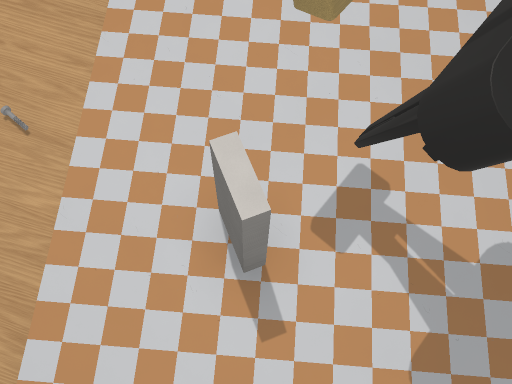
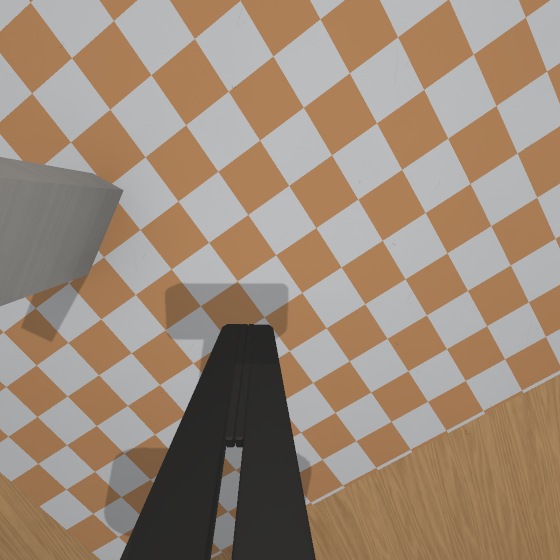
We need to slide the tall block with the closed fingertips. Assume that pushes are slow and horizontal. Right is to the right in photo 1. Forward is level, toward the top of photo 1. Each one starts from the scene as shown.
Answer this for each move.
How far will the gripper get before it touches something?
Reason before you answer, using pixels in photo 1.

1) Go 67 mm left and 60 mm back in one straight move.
Path of the gripper's tip: [362, 137] to [263, 220]
Height above the table: 62 mm to 62 mm
After 83 mm, a finger hits the tall block at [261, 220].
Answer: About 83 mm

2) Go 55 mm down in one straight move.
Path of the gripper's tip: [362, 137] to [348, 172]
Height above the table: 62 mm to 7 mm
Nothing is in the way.
Answer: All the way

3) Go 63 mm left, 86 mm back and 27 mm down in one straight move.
Path of the gripper's tip: [362, 137] to [269, 271]
Height above the table: 62 mm to 35 mm
Nothing is in the way.
Answer: All the way

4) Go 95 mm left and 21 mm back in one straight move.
Path of the gripper's tip: [362, 137] to [221, 164]
Height above the table: 62 mm to 62 mm
After 79 mm, a finger hits the tall block at [237, 166].
Answer: About 79 mm

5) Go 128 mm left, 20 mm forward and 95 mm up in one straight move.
Path of the gripper's tip: [362, 137] to [150, 12]
Height above the table: 62 mm to 157 mm
Nothing is in the way.
Answer: All the way
